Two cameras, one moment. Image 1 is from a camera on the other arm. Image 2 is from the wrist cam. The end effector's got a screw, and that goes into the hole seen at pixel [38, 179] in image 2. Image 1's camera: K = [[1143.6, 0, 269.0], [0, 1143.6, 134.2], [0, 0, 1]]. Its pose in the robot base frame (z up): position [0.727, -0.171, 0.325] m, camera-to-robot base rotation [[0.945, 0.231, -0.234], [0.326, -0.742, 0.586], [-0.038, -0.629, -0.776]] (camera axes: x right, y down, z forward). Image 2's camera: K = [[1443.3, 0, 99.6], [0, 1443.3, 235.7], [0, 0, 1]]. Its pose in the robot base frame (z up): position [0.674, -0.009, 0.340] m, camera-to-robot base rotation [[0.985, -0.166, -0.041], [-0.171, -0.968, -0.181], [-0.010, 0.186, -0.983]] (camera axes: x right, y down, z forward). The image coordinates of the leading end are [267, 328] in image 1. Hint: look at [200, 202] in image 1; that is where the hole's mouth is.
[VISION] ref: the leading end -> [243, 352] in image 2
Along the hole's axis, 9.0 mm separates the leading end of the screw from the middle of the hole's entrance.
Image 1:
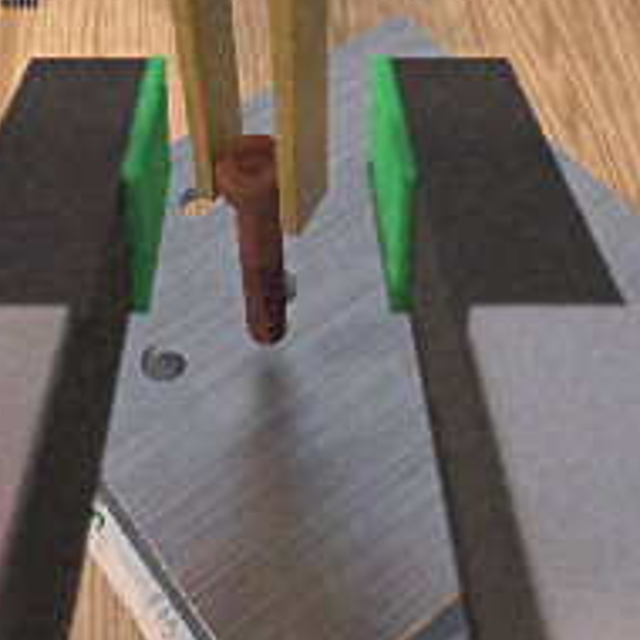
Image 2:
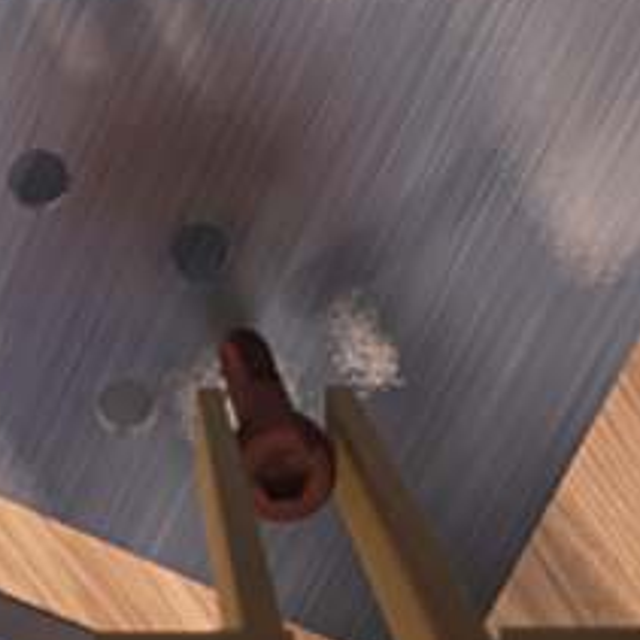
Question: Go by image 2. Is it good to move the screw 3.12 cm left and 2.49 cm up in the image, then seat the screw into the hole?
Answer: Yes. It's already straight, so go ahead.
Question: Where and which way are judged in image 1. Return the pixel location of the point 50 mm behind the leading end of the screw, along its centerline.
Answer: [255, 173]
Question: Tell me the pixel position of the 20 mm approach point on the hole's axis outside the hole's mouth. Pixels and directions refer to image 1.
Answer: [191, 146]
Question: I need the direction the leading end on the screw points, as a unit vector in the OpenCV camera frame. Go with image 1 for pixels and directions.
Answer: [0.04, 0.63, 0.78]
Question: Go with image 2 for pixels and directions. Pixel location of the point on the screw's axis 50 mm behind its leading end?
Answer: [280, 465]
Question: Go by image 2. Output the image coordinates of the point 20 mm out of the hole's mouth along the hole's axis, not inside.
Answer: [31, 200]
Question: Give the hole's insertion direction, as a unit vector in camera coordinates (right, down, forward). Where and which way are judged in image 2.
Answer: [0.01, -0.19, 0.98]
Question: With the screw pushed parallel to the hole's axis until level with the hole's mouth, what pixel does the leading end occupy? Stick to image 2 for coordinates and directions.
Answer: [238, 337]
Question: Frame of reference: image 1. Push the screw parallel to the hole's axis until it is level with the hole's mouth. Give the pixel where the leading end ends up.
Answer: [269, 350]
